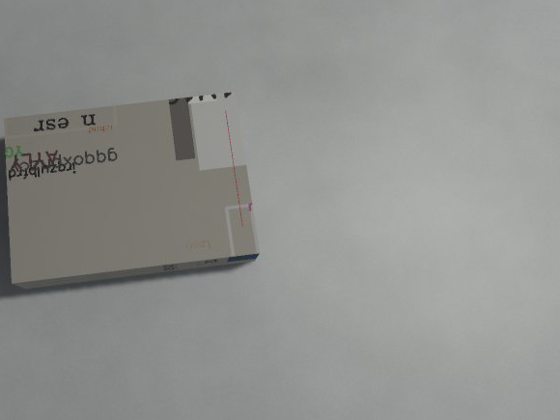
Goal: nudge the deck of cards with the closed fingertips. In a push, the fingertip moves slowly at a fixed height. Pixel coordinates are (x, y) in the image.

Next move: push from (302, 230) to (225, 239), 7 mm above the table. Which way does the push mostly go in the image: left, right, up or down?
left

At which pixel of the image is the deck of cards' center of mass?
(130, 190)

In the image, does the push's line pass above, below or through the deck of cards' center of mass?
Below it

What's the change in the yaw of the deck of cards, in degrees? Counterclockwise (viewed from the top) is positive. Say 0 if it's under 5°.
-13
